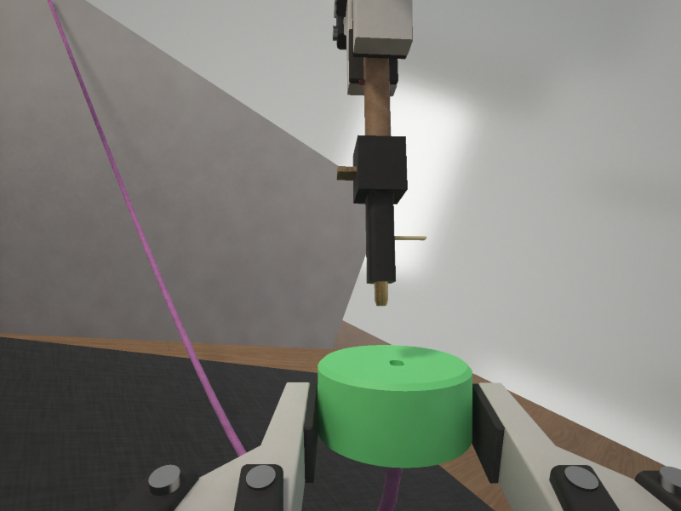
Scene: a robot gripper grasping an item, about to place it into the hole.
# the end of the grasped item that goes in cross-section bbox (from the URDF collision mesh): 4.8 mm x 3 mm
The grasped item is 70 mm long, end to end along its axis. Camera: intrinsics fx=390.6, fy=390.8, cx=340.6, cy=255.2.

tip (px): [381, 305]
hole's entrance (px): [396, 363]
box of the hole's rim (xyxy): [389, 360, 404, 365]
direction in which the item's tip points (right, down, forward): [0.01, 0.99, -0.16]
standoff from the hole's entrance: 13.5 mm
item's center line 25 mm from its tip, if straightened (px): [381, 199]
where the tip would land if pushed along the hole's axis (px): [381, 362]

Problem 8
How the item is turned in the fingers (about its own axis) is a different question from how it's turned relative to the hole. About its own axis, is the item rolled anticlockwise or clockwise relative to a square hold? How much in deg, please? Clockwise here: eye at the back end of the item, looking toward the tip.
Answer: 0 degrees

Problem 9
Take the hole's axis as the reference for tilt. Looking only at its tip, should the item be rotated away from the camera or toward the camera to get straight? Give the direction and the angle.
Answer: Away from the camera, 9°

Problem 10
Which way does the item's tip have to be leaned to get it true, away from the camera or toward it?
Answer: Away

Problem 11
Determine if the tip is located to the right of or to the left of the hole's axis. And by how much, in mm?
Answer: 3.6 mm left

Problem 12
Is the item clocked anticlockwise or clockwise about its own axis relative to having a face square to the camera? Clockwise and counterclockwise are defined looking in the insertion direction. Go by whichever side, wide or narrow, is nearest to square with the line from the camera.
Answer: anticlockwise

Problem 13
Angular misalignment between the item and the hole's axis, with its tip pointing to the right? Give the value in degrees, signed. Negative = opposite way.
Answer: 1

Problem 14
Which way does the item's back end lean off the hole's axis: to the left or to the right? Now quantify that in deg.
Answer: 1 degree left
